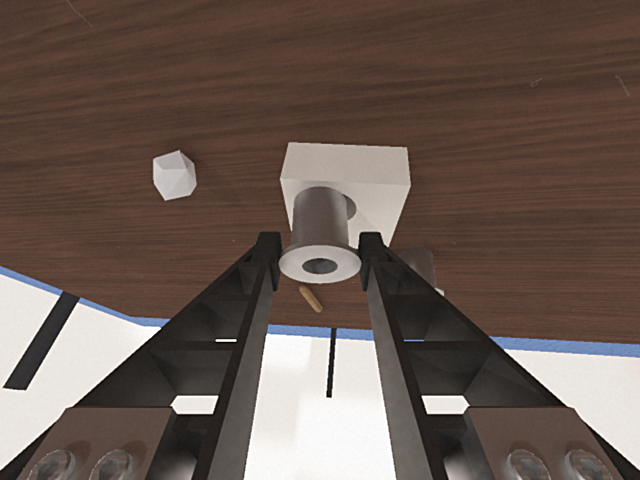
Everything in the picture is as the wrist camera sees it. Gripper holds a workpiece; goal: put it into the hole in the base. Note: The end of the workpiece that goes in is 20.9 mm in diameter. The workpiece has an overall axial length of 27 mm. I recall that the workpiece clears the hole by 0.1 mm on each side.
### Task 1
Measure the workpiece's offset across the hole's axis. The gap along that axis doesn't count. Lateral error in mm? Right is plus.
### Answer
-4.7 mm

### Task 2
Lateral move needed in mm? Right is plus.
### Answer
4.7 mm

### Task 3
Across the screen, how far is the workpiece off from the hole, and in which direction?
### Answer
4.7 mm to the left

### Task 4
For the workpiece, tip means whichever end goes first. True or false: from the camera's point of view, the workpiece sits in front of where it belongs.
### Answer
True

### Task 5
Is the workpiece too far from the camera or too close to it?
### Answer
Too close to the camera, by 4.3 mm.

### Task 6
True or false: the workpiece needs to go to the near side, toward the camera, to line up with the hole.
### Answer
False

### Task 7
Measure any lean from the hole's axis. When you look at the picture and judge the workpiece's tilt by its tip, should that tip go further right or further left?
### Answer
The tip should go further right.

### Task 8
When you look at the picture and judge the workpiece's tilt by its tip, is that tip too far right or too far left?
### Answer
The tip is too far left.
